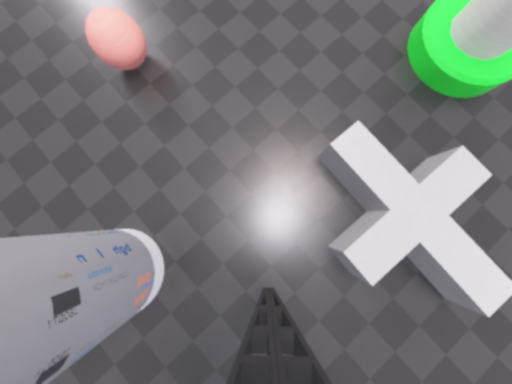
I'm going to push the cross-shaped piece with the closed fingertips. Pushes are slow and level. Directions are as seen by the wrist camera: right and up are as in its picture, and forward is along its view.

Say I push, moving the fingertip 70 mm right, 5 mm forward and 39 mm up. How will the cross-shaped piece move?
It slides along with almost no turn.
